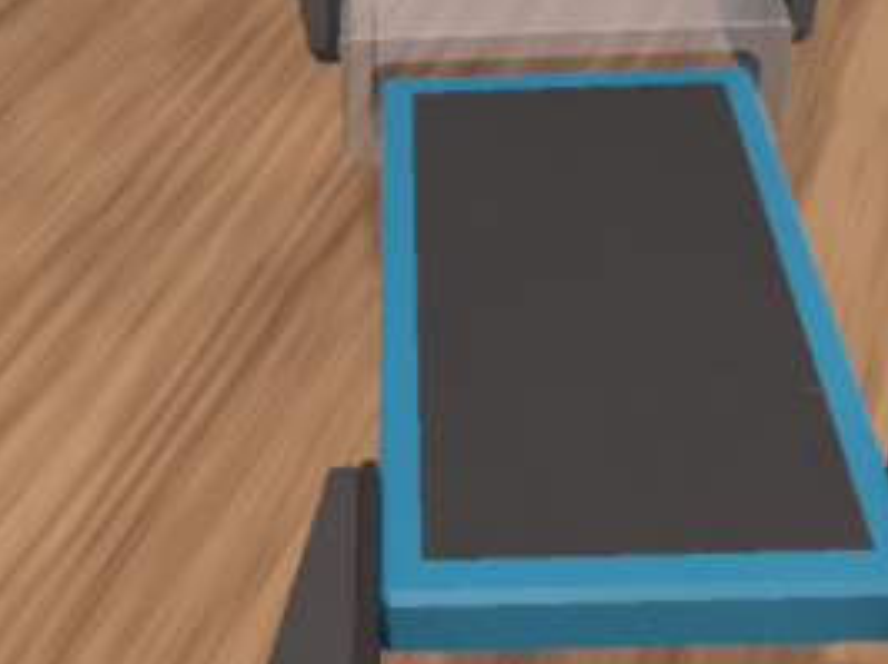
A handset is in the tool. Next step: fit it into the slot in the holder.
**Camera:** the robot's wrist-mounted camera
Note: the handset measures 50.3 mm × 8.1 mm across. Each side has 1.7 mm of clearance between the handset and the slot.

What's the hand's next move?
It's lined up and straight, so guide it straight in.
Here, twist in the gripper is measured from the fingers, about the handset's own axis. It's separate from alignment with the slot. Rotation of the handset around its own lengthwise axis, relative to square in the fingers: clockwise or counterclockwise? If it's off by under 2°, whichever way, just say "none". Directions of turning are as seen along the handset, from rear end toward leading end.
none
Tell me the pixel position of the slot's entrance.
(563, 96)
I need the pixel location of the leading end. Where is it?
(563, 97)
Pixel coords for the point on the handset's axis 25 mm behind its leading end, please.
(578, 189)
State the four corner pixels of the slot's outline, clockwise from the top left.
(369, 64), (762, 50), (752, 127), (372, 140)
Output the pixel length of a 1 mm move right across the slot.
7.3
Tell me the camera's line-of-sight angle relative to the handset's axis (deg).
28
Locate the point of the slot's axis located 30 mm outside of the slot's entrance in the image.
(581, 209)
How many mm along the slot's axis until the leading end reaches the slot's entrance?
0.1 mm
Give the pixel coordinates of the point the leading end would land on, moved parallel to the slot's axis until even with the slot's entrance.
(563, 96)
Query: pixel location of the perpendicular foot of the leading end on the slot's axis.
(563, 97)
